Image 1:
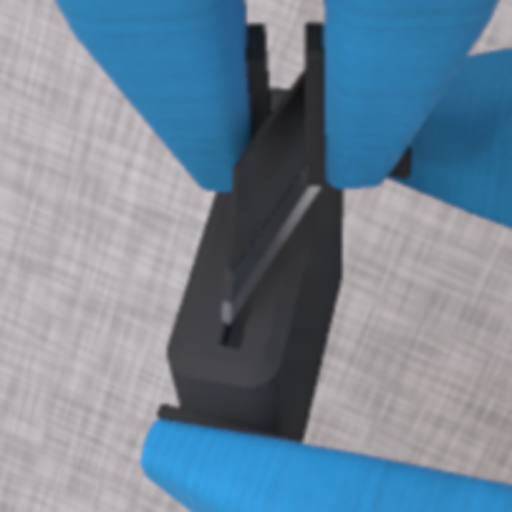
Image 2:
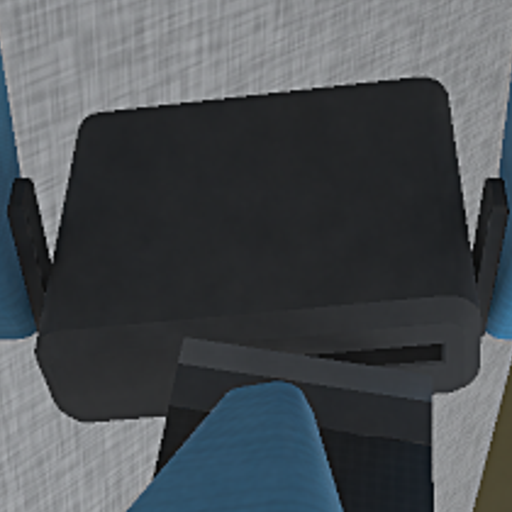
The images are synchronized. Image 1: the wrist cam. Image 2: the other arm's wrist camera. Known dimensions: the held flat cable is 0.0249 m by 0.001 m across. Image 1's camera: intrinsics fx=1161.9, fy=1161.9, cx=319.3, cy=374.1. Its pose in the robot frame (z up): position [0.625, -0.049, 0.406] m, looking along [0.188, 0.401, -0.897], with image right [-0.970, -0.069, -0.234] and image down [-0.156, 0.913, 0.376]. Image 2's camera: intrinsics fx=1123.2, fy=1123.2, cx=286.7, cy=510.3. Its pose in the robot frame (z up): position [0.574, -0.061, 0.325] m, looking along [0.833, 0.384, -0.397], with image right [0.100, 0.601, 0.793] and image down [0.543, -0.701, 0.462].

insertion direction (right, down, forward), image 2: [0.00, -0.80, 0.61]
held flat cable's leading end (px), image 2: x=307, y=360
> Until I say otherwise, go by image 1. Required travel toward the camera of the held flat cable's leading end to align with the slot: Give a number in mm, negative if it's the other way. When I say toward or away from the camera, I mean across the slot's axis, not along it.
-0.5
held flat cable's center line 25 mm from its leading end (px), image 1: x=292, y=99
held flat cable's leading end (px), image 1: x=275, y=247
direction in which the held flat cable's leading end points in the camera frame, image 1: [-0.10, 0.51, 0.85]
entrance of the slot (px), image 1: x=255, y=255
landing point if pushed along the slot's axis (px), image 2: x=307, y=347
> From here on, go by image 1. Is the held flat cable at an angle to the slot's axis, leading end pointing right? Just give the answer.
no
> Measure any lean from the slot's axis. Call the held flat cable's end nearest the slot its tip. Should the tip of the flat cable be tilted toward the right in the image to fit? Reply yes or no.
yes
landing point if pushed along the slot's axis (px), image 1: x=276, y=256
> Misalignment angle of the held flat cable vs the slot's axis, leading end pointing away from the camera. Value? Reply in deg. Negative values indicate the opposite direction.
-1
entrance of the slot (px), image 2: x=313, y=365
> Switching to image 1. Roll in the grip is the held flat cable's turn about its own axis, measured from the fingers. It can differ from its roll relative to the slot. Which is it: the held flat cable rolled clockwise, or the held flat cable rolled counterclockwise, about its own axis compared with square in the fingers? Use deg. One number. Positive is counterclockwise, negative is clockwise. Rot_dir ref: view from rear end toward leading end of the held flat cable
-27
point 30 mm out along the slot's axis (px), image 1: x=236, y=81
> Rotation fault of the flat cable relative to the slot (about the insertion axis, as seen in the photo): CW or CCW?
CW
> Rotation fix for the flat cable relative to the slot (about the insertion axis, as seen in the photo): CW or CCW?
CCW
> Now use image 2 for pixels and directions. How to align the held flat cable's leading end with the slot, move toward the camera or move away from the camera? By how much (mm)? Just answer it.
away, 2.5 mm
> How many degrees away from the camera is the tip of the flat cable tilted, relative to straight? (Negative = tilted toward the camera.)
6°
